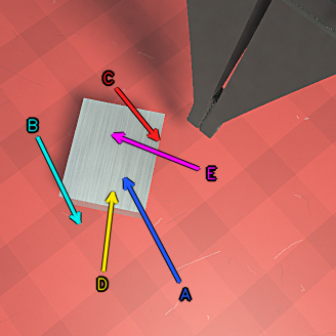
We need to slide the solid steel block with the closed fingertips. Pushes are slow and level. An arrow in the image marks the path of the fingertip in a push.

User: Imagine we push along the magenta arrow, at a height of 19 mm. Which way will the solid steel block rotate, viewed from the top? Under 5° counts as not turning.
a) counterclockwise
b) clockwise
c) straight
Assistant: a
